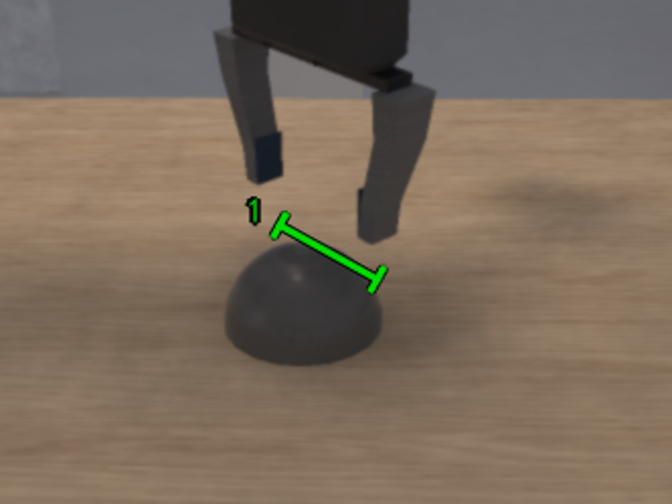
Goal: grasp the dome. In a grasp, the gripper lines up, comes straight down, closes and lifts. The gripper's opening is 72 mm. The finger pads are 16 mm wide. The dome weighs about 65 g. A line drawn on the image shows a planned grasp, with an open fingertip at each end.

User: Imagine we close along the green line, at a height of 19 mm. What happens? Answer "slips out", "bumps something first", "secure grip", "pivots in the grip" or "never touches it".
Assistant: bumps something first
